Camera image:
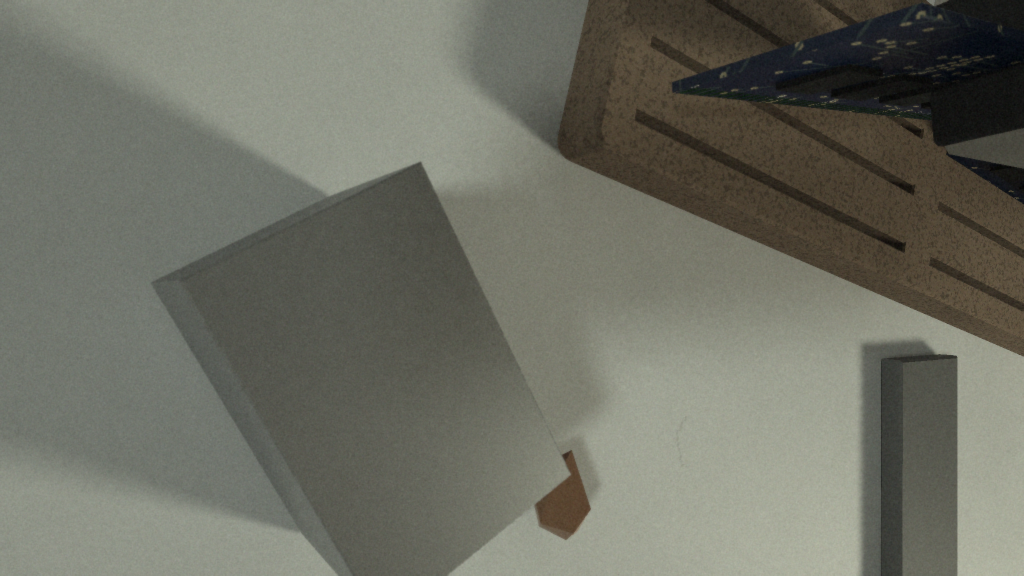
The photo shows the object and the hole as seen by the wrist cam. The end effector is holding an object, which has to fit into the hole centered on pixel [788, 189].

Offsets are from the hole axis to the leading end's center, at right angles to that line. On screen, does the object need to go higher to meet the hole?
No

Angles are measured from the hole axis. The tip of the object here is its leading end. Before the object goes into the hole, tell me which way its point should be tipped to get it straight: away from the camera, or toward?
Away

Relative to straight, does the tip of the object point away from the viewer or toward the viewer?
toward

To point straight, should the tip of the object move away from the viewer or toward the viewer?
away

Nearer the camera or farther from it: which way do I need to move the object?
Farther from it.

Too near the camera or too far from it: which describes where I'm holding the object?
Too near the camera.

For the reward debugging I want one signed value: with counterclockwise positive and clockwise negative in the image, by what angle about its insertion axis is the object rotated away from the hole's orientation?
19.2°

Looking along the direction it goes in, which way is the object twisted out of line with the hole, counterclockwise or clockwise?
It's twisted 19.2° counterclockwise out of line.
